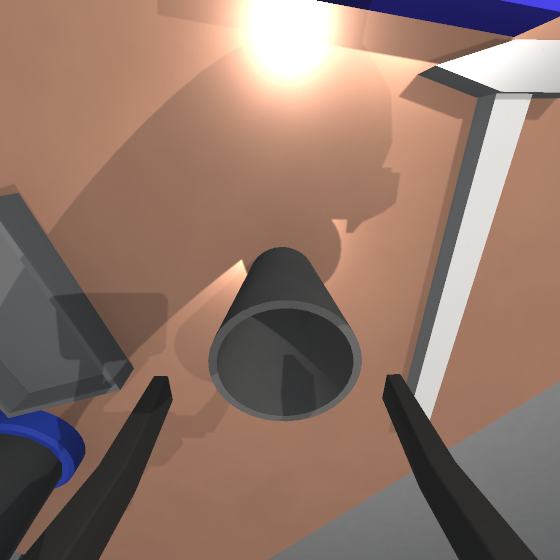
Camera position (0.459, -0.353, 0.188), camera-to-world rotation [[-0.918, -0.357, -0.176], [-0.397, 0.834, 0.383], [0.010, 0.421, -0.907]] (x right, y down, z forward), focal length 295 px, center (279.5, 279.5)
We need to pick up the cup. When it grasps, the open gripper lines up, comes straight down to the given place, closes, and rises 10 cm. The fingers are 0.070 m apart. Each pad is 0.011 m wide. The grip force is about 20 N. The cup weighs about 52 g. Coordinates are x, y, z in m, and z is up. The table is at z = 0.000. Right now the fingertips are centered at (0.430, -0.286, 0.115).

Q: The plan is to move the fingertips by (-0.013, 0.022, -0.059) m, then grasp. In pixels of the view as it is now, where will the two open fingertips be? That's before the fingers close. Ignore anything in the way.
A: (219, 341) and (348, 340)

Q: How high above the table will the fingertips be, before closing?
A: 0.056 m

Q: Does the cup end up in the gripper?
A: Yes.
